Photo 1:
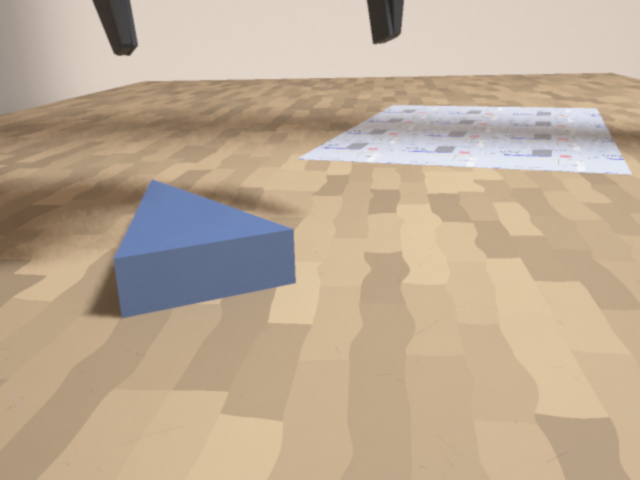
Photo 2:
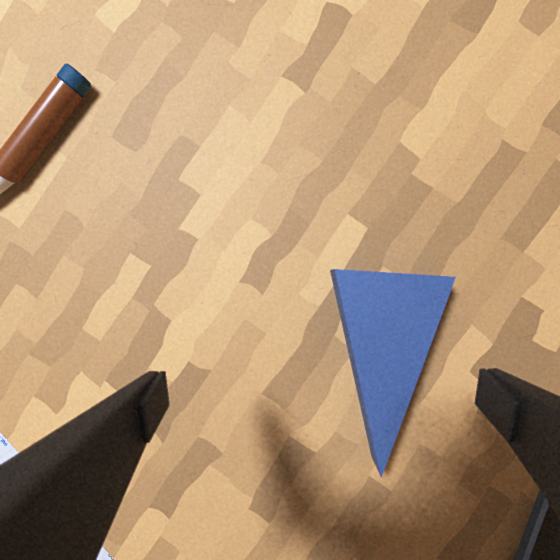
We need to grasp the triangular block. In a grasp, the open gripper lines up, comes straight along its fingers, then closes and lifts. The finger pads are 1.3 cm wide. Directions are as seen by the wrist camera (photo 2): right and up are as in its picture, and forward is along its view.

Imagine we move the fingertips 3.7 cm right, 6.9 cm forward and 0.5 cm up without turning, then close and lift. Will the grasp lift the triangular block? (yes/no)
yes

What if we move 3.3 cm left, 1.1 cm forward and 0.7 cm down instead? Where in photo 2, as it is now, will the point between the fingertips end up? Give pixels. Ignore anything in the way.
[225, 395]

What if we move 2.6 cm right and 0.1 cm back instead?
[400, 388]

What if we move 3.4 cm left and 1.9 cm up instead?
[219, 329]

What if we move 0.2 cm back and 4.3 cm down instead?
[321, 520]
